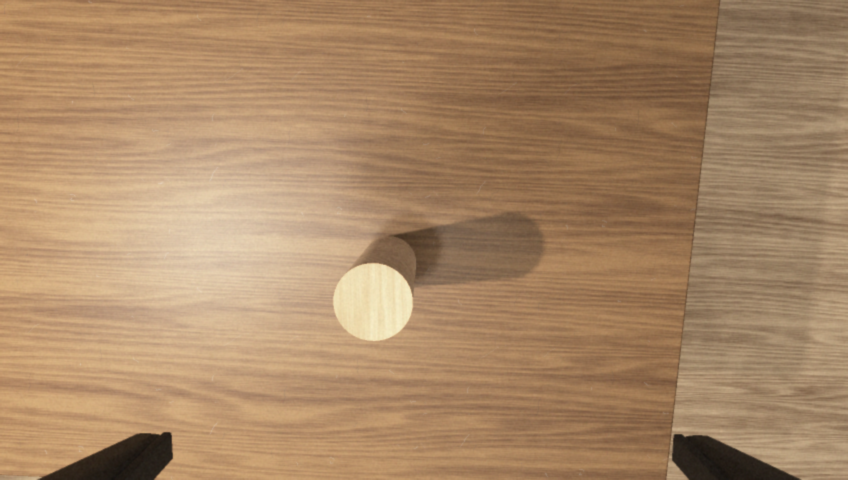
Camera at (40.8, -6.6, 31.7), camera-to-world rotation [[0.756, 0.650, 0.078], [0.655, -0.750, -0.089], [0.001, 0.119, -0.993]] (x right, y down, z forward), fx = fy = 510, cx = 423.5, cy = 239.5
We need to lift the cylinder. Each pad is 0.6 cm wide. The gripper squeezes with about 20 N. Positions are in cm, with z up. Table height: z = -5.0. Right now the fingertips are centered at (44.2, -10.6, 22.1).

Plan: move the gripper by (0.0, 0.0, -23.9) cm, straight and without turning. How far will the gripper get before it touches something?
About 21.1 cm

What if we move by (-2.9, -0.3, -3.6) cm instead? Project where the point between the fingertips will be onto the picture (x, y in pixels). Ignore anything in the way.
(332, 314)

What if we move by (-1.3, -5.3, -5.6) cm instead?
(281, 448)

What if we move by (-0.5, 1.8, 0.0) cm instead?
(460, 364)

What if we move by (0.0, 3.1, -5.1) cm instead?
(492, 279)

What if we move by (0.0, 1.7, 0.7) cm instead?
(482, 398)

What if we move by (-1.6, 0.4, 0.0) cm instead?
(372, 380)
